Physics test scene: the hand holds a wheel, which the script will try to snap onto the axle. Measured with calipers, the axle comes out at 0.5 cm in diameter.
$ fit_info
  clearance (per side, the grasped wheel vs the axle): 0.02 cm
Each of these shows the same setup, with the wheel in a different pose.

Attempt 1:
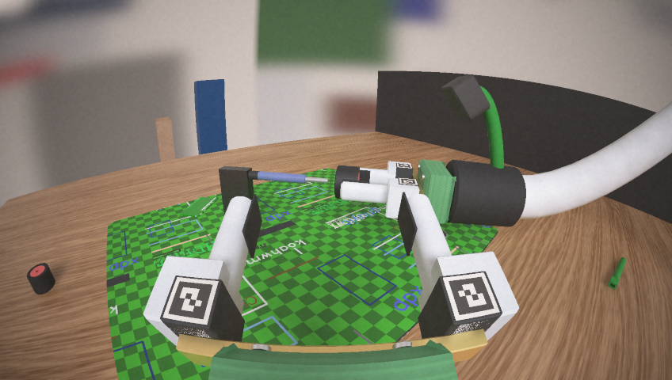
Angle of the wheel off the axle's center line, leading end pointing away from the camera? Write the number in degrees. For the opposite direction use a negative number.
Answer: 0
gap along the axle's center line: 9 mm

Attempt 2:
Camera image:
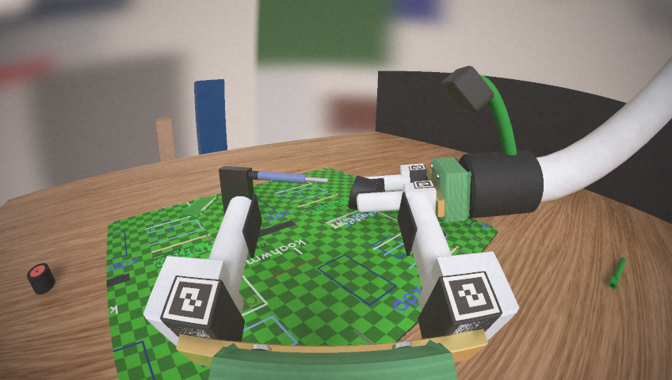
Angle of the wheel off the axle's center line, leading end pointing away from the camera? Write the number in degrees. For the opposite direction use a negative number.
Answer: 0
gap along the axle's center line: 25 mm

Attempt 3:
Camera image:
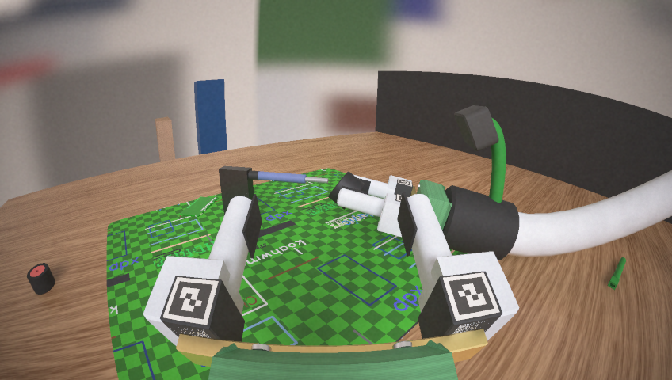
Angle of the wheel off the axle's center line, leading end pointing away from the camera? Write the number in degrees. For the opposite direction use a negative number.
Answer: -6
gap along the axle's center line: 10 mm
